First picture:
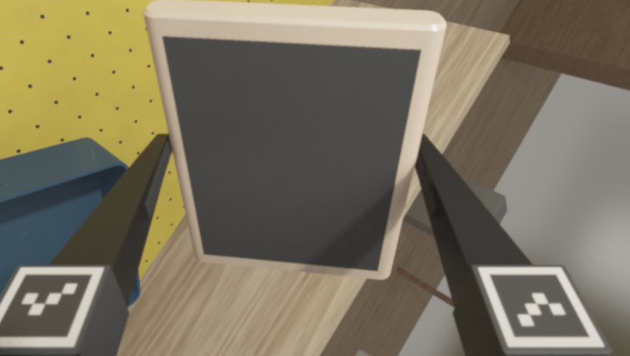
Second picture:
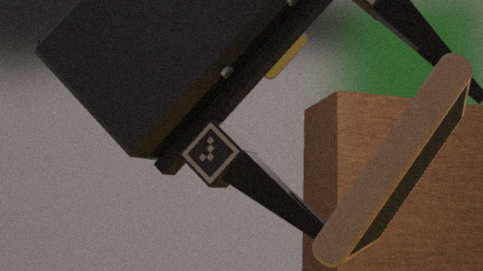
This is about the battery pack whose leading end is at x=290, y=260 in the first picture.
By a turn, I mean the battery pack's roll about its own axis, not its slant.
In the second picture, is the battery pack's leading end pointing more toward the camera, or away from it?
toward
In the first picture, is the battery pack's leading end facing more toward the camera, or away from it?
away
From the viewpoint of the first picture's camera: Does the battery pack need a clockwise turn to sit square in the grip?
no
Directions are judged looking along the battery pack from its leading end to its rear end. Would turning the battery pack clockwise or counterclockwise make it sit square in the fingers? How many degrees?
7 degrees clockwise
